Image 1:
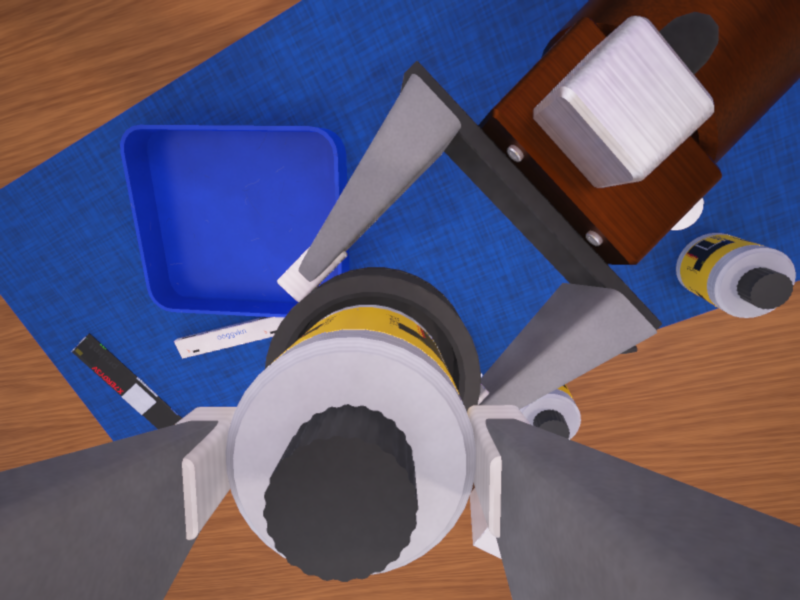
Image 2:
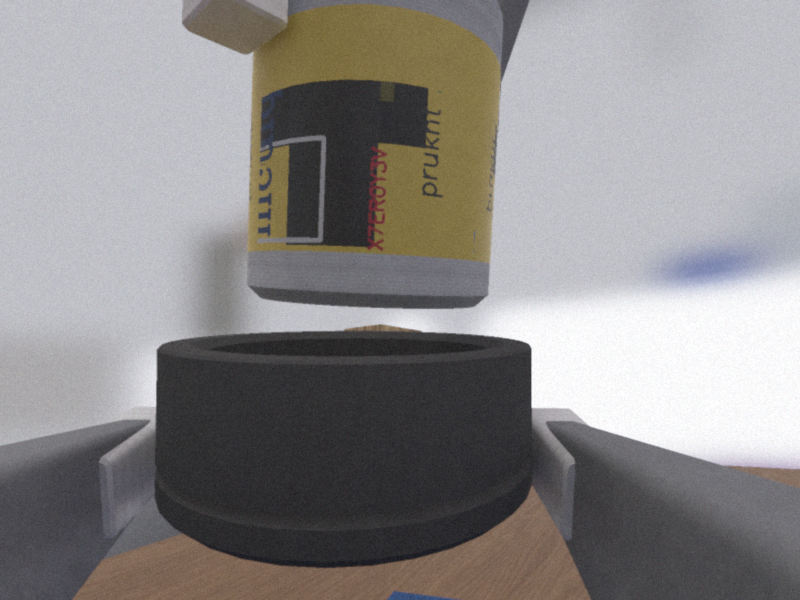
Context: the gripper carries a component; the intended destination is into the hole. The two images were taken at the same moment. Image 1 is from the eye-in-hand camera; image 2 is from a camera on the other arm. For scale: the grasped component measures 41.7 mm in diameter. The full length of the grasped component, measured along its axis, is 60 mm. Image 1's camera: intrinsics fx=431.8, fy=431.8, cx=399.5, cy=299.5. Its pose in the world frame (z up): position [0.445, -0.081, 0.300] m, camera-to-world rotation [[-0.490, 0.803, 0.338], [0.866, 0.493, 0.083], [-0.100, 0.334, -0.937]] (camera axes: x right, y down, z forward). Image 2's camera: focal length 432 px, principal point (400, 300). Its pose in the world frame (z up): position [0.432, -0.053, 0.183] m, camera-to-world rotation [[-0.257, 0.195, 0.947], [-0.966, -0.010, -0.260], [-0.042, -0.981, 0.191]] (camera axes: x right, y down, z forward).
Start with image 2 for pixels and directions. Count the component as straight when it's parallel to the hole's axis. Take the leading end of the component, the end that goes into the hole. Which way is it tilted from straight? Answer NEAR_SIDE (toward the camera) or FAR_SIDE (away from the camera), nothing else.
FAR_SIDE

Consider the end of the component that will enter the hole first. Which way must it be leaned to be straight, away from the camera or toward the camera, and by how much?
Toward the camera, 4°

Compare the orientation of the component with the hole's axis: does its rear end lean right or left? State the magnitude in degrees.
Right, 2 degrees

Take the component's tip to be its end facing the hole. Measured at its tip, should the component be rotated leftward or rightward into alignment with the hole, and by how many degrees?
Rightward, 2°

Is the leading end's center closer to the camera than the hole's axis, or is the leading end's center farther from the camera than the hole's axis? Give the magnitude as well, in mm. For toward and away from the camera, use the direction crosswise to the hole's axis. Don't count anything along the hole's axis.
Closer, 3 mm

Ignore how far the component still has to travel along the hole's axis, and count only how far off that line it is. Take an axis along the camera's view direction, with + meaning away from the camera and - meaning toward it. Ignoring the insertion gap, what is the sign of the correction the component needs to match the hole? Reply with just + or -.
+
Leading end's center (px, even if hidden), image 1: (368, 379)
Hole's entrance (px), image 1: (372, 383)
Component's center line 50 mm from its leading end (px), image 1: (349, 471)
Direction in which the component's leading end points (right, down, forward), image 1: [-0.01, -0.11, 0.99]
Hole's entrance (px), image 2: (353, 339)
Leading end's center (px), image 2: (369, 300)
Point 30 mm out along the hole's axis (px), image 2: (354, 178)
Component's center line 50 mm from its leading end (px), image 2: (381, 13)
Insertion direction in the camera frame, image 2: [-0.01, 1.00, -0.02]
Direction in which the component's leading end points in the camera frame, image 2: [-0.05, 1.00, 0.05]
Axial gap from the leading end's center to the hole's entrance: 7 mm
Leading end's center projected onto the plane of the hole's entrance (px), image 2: (369, 340)
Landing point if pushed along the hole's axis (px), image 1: (370, 370)
